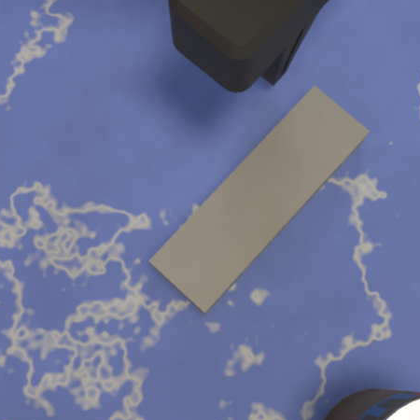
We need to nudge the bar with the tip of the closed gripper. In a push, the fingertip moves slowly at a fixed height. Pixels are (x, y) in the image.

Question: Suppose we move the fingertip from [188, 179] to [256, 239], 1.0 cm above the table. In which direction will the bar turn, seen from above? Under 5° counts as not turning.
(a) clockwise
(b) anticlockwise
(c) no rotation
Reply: b
